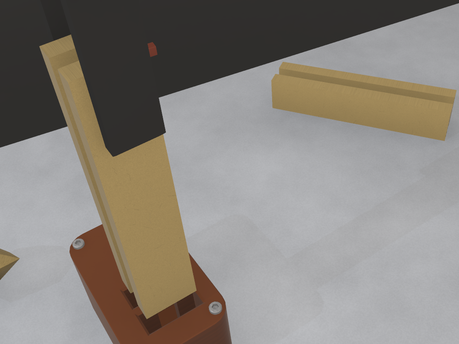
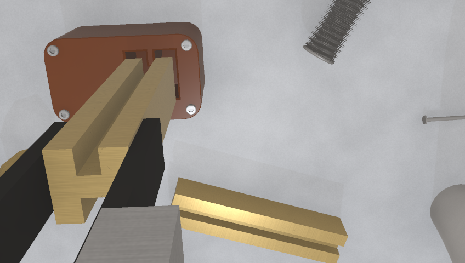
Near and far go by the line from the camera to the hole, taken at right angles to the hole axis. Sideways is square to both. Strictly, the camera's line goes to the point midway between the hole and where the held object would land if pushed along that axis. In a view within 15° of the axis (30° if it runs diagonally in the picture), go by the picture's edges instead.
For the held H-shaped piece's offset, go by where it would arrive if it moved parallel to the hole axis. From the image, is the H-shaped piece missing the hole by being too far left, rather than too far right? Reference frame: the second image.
No
